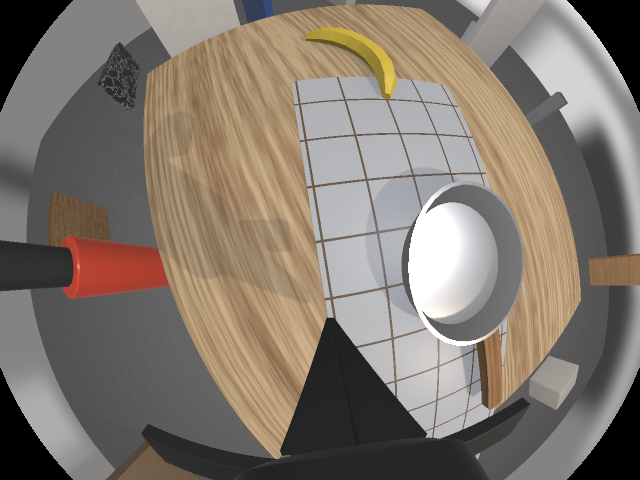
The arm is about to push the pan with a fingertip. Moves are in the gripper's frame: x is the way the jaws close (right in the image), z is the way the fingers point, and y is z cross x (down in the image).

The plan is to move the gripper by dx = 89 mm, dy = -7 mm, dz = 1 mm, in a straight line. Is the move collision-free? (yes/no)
no

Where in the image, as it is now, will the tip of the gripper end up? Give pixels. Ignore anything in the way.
[438, 303]

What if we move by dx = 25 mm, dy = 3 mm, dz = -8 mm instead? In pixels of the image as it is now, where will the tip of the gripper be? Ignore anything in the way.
[366, 329]
